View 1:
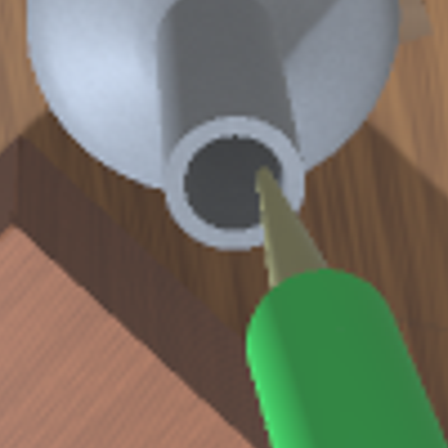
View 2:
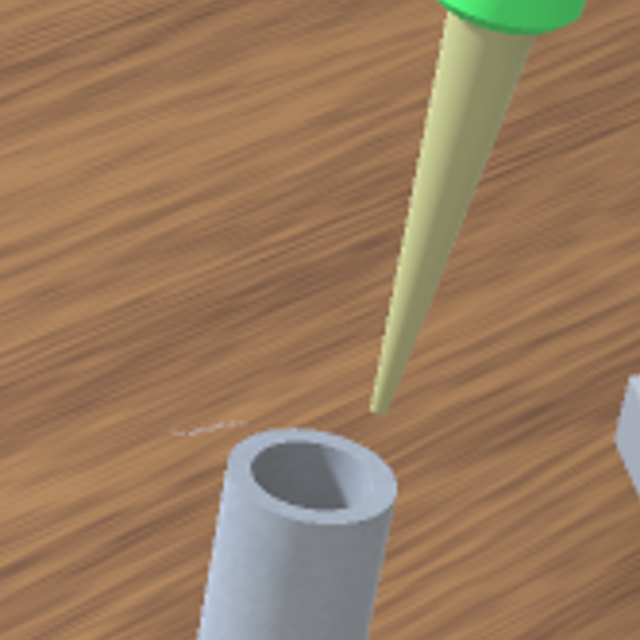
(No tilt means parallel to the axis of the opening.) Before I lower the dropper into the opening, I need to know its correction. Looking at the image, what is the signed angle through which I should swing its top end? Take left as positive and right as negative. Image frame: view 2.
4°

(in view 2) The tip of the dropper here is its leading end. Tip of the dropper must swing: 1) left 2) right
2

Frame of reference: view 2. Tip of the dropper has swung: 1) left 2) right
1

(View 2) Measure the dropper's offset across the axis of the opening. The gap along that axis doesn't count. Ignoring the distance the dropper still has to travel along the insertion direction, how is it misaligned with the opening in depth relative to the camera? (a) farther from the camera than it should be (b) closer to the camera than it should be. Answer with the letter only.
a

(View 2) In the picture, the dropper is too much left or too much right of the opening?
Too much right
